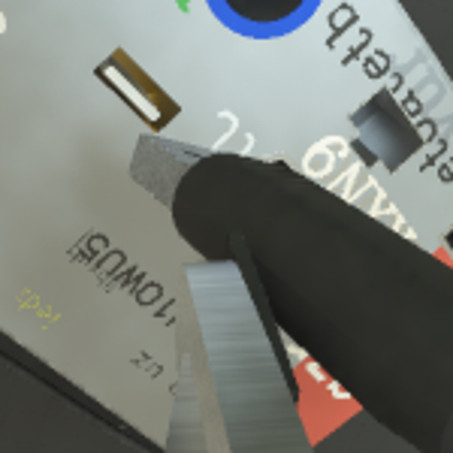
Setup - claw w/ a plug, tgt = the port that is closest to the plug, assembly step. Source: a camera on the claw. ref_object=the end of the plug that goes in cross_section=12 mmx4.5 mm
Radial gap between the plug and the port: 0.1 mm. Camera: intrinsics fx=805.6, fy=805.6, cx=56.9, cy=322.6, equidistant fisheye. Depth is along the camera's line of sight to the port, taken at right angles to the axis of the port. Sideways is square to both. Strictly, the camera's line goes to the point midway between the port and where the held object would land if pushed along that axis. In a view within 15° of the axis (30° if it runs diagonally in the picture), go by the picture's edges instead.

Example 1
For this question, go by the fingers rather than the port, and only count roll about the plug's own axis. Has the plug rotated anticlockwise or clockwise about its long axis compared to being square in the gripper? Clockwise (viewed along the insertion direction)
Clockwise

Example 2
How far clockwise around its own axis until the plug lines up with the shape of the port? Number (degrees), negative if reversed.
28

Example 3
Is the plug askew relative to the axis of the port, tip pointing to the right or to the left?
Left

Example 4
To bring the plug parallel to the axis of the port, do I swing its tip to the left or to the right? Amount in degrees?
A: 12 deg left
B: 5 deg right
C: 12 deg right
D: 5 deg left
C

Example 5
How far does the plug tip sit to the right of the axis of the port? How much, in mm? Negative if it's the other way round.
0

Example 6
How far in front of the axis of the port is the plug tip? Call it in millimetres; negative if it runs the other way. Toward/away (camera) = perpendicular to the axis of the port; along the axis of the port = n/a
0
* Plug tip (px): [185, 165]
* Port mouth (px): [138, 91]
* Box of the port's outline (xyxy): [92, 45, 183, 134]
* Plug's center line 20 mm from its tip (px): [289, 240]
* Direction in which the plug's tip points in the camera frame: [-0.28, -0.46, 0.84]
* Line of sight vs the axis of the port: 21 deg
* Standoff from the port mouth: 24 mm
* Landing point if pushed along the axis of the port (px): [139, 90]
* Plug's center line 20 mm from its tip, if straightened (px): [245, 265]
